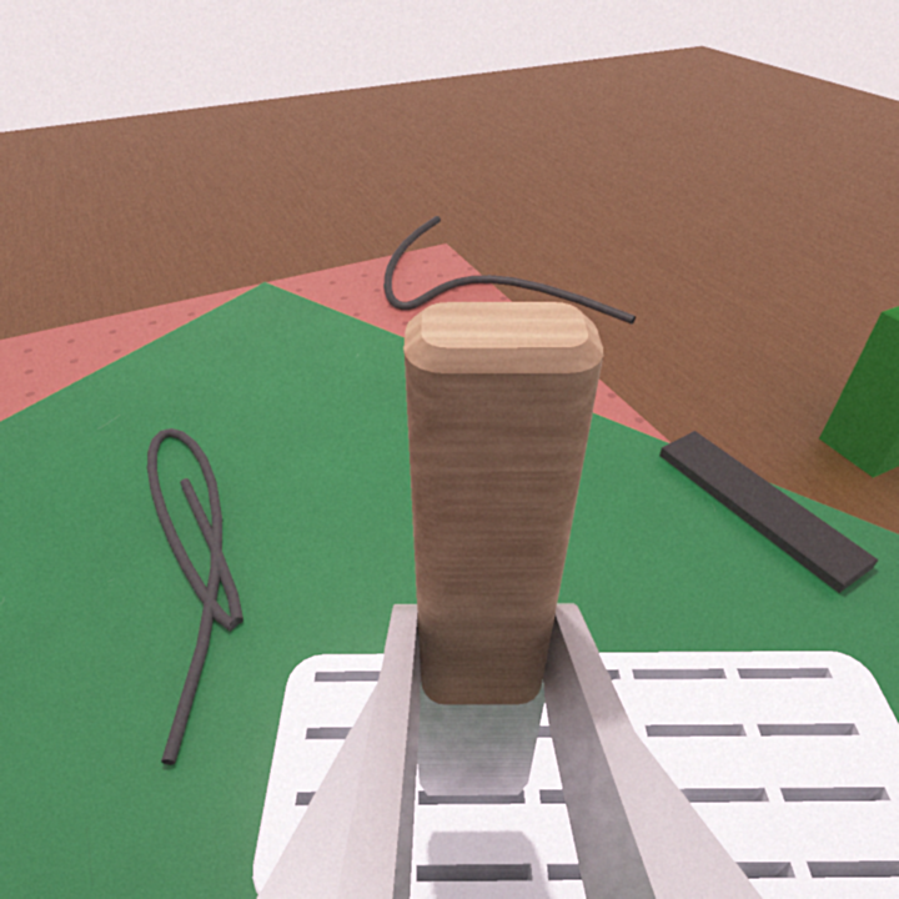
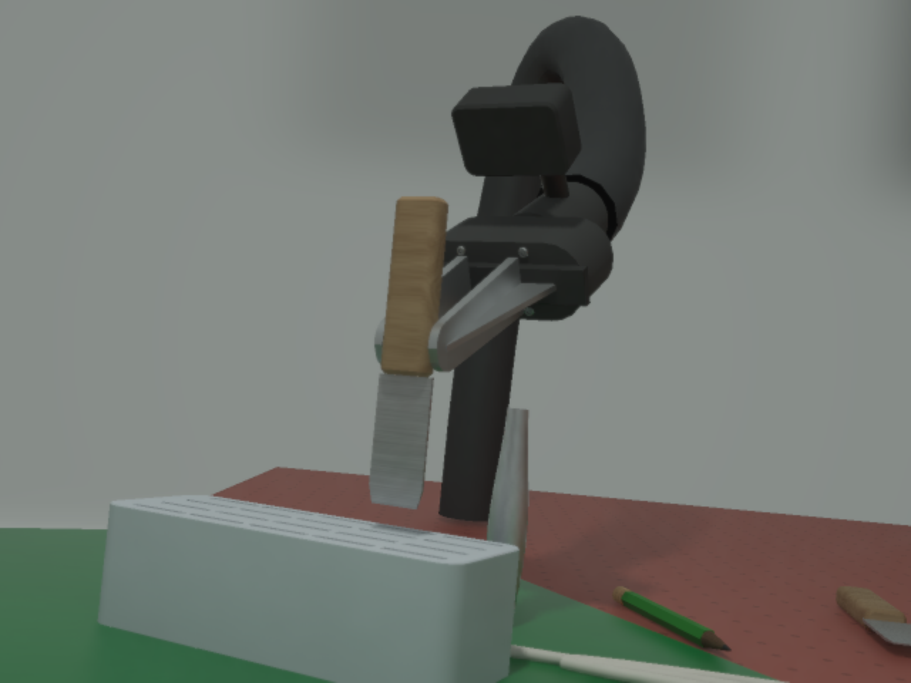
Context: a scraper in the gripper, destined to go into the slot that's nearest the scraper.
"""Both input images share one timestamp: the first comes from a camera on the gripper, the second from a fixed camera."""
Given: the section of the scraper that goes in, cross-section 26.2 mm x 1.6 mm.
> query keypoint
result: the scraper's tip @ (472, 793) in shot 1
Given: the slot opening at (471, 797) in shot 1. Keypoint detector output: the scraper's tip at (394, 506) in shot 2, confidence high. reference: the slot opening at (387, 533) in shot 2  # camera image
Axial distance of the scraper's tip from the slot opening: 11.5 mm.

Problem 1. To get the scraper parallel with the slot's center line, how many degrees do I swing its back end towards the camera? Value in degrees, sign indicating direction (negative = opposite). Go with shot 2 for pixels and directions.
0
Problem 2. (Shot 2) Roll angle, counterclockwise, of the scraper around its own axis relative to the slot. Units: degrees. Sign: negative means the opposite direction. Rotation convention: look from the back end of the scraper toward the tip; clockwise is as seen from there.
0
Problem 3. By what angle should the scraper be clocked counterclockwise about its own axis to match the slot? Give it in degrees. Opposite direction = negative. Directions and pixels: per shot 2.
0
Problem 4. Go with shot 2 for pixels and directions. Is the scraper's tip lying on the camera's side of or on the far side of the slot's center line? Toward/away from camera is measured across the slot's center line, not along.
Far side
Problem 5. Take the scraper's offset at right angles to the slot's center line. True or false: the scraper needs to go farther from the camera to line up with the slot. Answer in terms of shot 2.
False
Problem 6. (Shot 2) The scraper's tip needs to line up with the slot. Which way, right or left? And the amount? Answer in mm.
Left, 1.7 mm
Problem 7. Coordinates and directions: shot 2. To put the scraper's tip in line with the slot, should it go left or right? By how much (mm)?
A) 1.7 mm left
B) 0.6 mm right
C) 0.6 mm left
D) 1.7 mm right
A
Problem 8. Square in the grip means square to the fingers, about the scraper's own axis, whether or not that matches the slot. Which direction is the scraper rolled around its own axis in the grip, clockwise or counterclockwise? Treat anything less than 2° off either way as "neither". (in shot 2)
neither
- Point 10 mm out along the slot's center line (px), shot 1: (472, 781)
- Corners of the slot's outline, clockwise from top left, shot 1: (417, 790), (524, 789), (525, 804), (417, 805)
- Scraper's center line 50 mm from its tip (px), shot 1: (479, 692)
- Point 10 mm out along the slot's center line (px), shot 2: (389, 510)
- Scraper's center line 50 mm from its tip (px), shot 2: (405, 390)
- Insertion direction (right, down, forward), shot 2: [-0.09, 0.99, -0.04]
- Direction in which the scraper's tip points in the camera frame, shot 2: [-0.09, 0.99, -0.04]
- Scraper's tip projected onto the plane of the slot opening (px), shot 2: (391, 532)
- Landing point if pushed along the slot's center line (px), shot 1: (471, 811)
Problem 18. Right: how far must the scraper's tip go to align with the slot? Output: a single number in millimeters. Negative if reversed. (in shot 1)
-0.3
